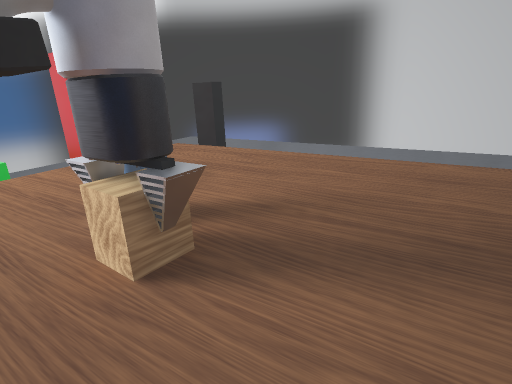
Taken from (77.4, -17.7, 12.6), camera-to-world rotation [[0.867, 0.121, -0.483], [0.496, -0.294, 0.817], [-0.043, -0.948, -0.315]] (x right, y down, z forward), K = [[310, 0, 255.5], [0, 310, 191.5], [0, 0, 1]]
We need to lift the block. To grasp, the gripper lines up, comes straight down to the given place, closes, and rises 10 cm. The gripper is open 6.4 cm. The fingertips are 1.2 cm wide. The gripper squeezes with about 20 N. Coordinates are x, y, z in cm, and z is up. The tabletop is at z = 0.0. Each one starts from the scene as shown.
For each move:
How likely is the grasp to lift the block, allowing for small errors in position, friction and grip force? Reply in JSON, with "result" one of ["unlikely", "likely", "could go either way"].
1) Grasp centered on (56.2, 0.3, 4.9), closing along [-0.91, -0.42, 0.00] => {"result": "unlikely"}
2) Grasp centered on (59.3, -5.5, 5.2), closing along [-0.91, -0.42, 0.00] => {"result": "unlikely"}
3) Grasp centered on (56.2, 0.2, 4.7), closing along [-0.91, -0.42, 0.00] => {"result": "unlikely"}
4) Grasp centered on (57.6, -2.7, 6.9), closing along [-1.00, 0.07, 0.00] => {"result": "unlikely"}
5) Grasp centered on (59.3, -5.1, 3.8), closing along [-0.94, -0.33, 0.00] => {"result": "unlikely"}
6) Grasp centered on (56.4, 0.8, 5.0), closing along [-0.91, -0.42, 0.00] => {"result": "unlikely"}
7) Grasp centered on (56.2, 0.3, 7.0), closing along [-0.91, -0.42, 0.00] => {"result": "unlikely"}
